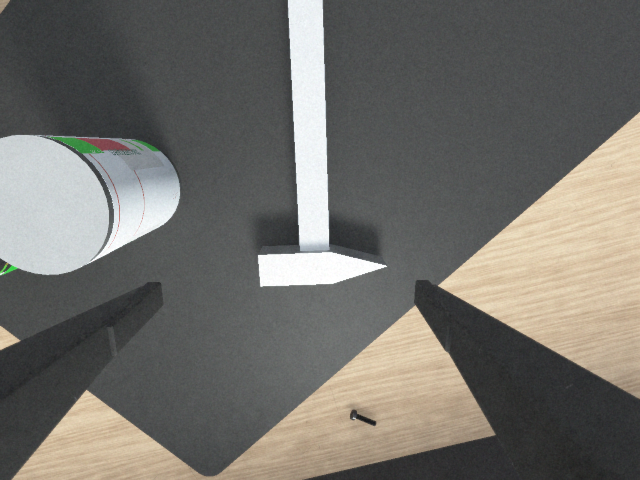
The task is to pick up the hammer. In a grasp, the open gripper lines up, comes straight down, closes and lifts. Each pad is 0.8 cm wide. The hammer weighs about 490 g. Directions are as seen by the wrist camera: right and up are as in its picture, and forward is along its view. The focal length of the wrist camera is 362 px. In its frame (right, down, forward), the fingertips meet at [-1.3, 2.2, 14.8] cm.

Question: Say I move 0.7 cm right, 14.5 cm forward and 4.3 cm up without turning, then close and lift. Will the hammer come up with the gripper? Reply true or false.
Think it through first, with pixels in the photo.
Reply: Open fingertips: [248, 213] and [376, 213]
Their height above the table: 1.1 cm
Way in: clear.
The fingers overlap it by 0.9 cm from their tips.
Width at the pads: 2.3 cm
Once gripped, the pads press on it head-on.
Weight: about 490 g
Center of mass: [310, 250], 3.1 cm horizontally from the middle of where it's gripped
The pads can hold that.
Answer: true
